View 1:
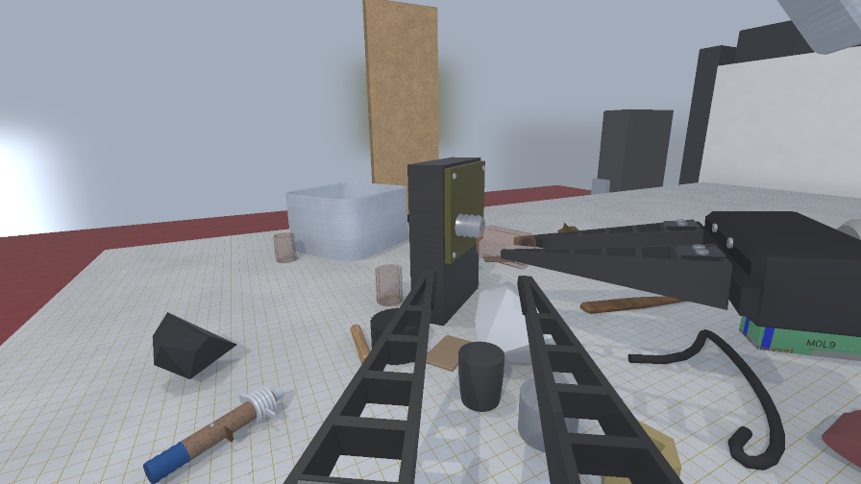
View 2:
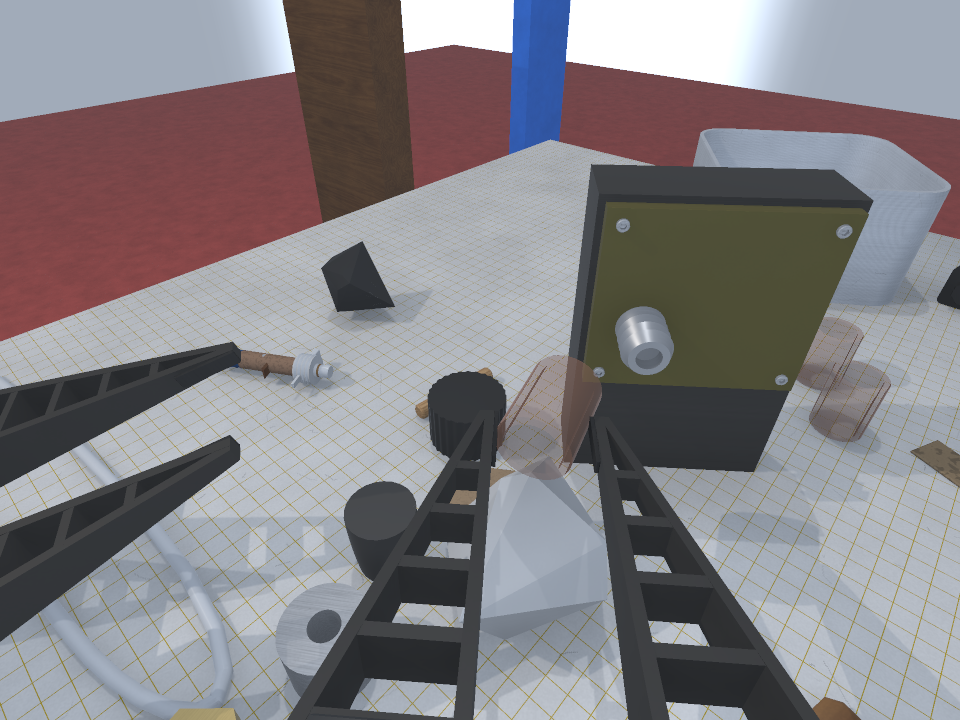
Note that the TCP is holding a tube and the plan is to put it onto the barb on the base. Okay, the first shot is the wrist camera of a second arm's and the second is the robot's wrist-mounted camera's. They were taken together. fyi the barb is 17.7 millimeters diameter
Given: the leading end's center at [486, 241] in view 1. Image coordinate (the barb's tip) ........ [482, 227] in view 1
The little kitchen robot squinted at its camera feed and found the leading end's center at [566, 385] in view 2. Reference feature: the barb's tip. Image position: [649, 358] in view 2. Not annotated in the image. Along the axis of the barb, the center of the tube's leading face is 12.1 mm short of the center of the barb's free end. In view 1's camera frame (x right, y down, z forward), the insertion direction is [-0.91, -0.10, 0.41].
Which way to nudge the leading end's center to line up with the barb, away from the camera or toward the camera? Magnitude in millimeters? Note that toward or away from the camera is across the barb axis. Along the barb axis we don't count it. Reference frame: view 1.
Away, 25.8 mm

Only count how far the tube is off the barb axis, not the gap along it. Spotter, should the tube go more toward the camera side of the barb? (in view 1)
No

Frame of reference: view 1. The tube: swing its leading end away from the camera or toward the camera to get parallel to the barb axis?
Toward

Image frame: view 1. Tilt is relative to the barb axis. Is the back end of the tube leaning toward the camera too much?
Yes

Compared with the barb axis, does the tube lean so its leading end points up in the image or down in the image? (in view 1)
Up

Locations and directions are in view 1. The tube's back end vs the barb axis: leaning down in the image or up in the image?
Down

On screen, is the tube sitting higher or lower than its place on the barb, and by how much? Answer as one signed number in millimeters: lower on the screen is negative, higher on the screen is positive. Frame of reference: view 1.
-10.1 mm

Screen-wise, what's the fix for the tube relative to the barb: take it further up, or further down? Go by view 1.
Take it further up on the screen.

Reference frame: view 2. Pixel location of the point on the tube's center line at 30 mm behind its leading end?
[533, 447]

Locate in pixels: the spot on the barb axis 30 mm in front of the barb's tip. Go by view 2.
[666, 421]

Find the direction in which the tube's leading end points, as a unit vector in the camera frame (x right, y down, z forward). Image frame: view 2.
[0.42, -0.55, 0.72]

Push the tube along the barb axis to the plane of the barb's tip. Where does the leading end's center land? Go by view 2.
[564, 362]

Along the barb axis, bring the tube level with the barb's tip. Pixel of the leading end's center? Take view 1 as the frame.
[469, 239]

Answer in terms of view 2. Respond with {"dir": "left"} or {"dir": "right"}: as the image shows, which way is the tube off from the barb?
{"dir": "left"}

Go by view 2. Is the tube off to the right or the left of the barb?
It's off to the left.
